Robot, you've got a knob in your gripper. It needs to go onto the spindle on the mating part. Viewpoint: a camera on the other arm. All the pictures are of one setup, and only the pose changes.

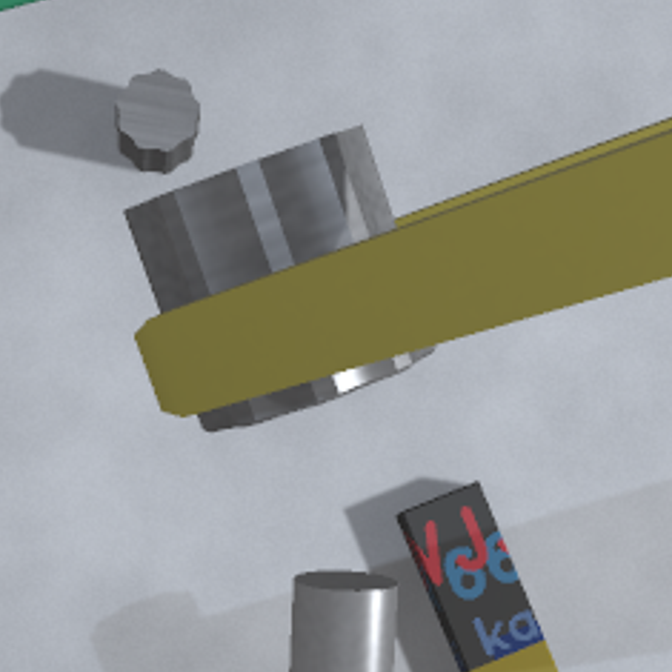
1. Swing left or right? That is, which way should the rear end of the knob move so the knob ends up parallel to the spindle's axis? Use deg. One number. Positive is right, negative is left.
22
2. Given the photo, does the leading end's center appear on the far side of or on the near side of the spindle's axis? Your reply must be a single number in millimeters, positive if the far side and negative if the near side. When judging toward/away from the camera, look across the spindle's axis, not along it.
-0.8

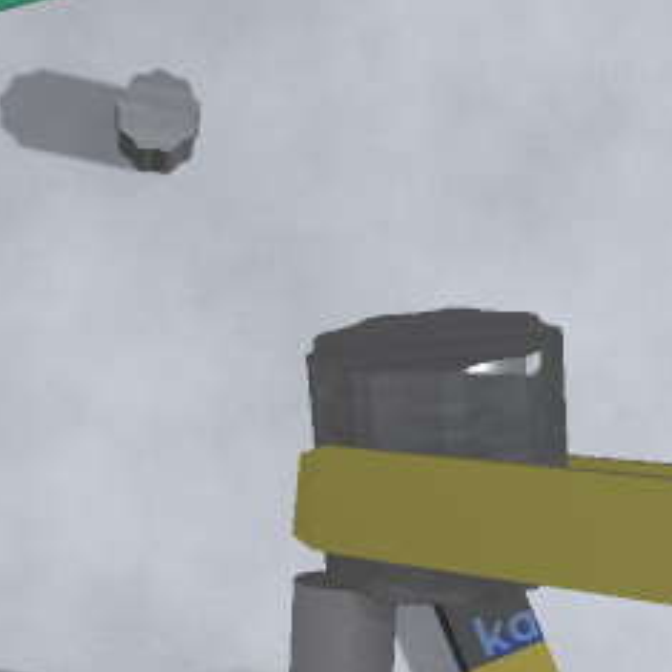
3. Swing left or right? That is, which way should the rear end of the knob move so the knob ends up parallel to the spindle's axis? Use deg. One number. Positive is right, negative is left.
7
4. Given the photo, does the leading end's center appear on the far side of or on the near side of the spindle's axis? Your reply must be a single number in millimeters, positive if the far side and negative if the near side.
-1.6

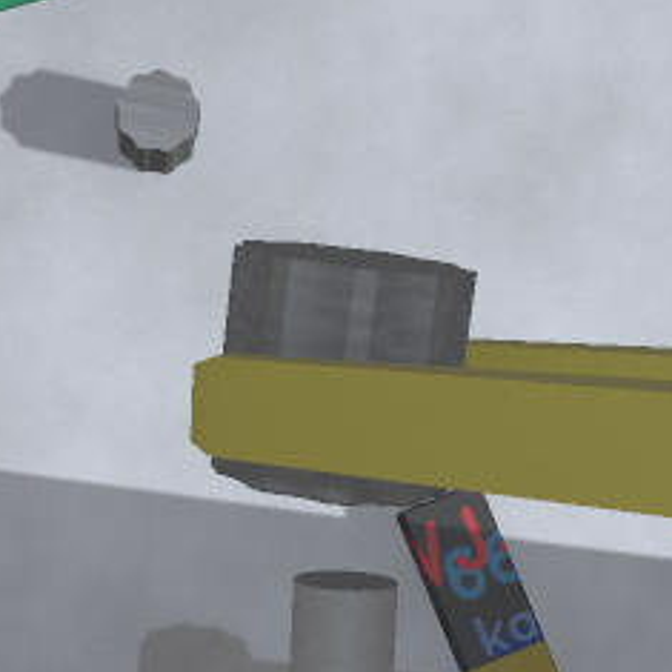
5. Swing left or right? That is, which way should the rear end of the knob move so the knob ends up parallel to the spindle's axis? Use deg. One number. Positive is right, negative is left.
-4
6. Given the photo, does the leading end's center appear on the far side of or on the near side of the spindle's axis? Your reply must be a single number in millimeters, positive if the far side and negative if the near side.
3.6

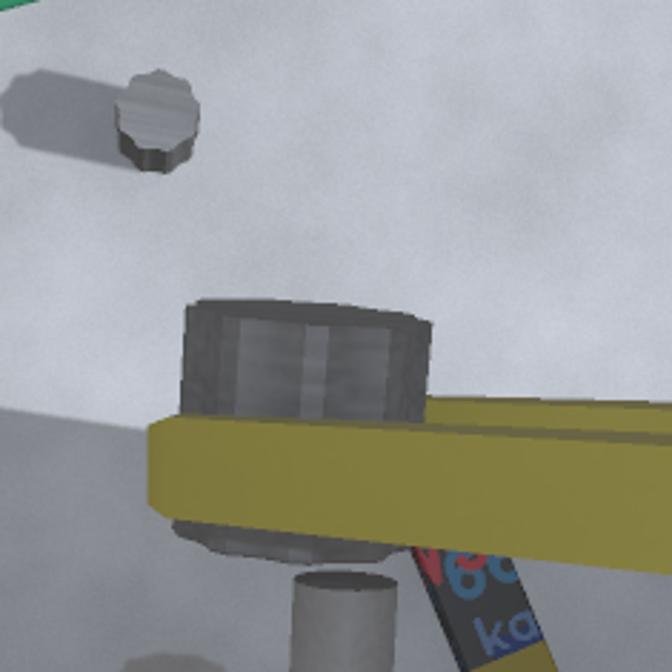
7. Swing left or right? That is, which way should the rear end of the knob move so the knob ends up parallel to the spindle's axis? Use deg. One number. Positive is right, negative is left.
-2
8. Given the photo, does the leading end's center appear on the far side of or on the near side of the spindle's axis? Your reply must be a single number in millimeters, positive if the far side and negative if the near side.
0.8

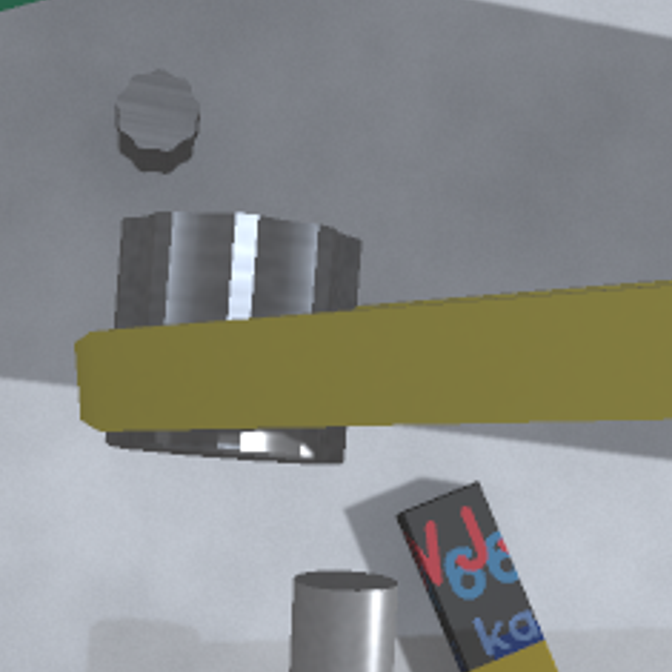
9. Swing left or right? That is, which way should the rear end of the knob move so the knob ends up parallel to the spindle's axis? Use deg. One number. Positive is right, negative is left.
-2
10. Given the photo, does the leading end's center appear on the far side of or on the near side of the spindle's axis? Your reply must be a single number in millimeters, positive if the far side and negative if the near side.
3.0

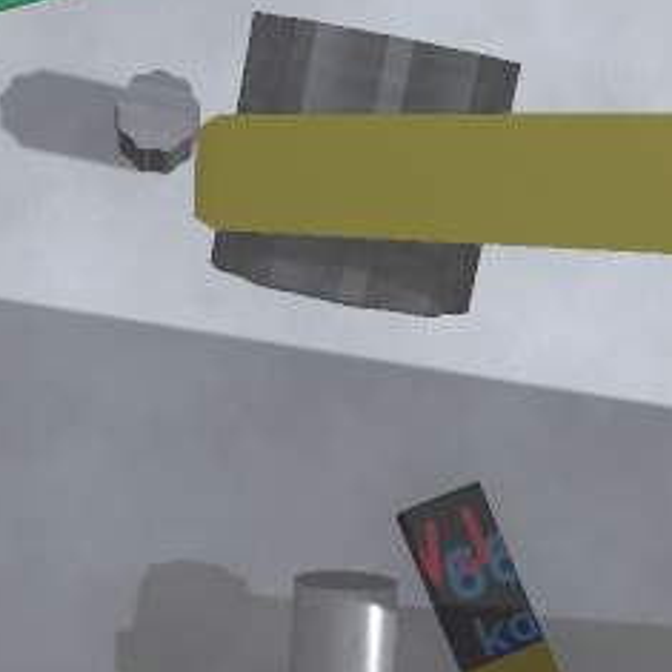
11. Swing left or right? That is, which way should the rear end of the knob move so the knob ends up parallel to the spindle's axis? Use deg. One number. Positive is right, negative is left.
-8
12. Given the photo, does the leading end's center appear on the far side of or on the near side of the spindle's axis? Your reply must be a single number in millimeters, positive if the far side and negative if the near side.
-7.4

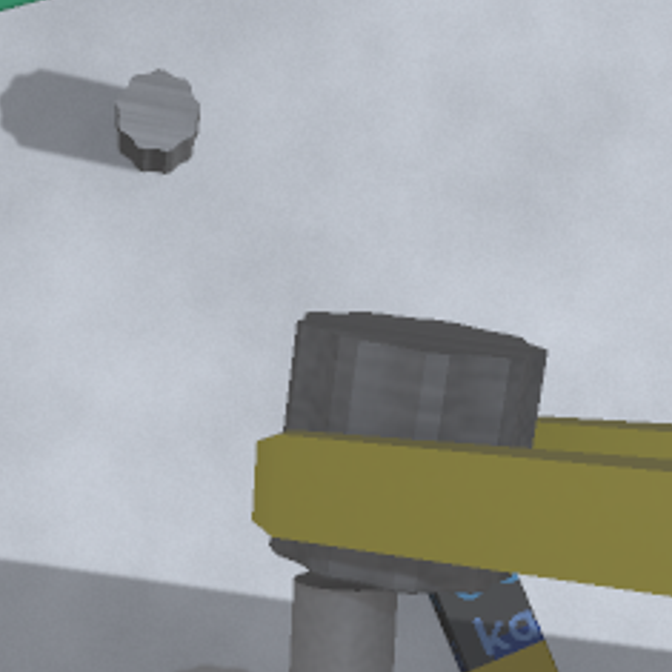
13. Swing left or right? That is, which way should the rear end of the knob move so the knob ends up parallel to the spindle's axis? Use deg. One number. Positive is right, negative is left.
-5
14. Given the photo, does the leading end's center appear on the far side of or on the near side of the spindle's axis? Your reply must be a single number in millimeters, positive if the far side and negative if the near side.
-1.3

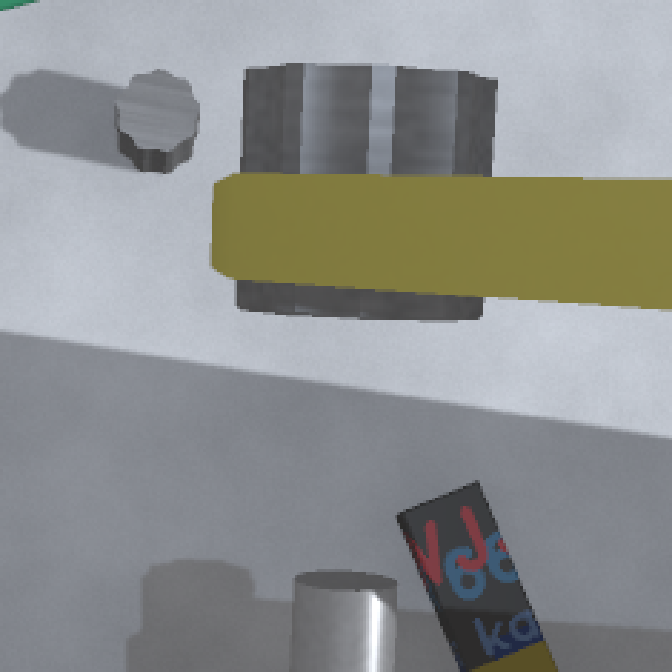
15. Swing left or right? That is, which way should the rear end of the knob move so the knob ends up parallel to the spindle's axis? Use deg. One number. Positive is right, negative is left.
0
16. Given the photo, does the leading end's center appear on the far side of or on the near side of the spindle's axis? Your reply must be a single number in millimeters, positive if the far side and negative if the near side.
0.0
